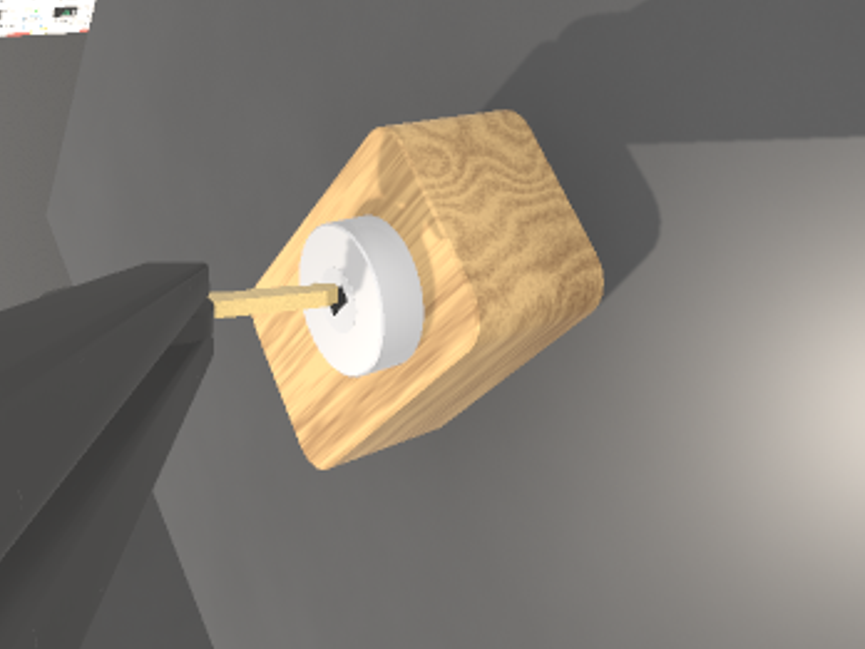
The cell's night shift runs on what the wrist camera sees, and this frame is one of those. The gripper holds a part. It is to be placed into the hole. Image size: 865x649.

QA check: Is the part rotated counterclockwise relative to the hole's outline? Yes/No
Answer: No
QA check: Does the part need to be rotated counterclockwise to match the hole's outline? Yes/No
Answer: Yes
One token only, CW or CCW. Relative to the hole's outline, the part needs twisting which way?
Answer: CCW
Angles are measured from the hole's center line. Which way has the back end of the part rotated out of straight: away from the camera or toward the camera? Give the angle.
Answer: Away from the camera, 9°
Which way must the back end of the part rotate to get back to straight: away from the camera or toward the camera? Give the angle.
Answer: Toward the camera, 9°
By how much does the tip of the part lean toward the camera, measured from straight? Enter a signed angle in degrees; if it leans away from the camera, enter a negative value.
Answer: 9°
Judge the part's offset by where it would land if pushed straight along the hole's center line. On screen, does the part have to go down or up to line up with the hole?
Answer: Down
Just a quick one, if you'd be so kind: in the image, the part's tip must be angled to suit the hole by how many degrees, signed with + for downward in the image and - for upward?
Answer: -8°
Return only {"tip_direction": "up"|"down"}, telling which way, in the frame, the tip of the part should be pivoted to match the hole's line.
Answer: {"tip_direction": "up"}
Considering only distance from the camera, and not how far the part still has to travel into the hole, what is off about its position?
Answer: It is too close to the camera
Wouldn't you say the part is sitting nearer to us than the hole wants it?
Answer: Yes
